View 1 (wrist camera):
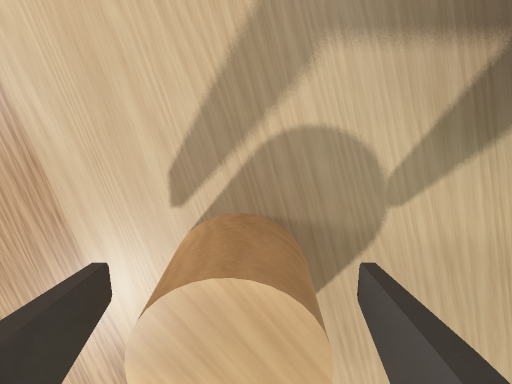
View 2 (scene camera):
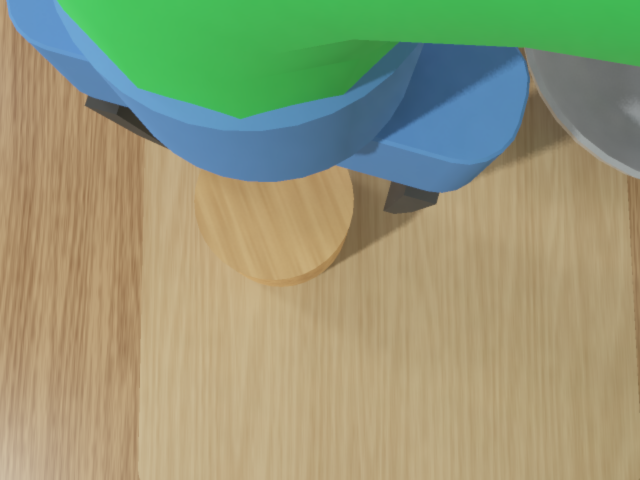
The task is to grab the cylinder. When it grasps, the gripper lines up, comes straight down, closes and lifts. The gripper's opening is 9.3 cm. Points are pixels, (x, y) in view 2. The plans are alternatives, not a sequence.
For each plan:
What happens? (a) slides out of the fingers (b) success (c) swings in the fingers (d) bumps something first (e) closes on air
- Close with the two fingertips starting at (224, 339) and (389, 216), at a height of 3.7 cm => a
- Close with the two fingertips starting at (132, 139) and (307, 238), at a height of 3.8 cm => d
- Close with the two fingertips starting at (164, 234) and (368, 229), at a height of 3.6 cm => b
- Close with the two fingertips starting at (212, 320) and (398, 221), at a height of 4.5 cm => a
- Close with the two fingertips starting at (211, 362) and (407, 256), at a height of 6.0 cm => e
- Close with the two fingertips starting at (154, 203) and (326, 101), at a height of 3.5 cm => a
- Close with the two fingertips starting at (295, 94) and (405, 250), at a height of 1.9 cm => a
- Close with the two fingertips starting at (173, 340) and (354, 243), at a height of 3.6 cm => d
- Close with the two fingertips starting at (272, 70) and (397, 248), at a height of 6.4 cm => e
